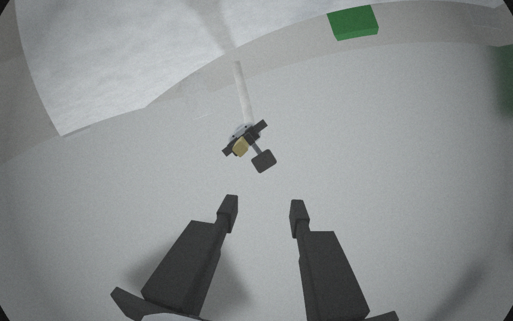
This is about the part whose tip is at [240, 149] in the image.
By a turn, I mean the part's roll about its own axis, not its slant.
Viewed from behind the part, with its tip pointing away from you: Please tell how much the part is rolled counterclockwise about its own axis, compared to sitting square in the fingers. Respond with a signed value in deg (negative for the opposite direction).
-7.2

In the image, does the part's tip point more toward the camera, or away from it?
Toward

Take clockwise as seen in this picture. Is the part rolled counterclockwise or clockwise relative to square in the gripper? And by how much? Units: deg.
Counterclockwise, 7.2°
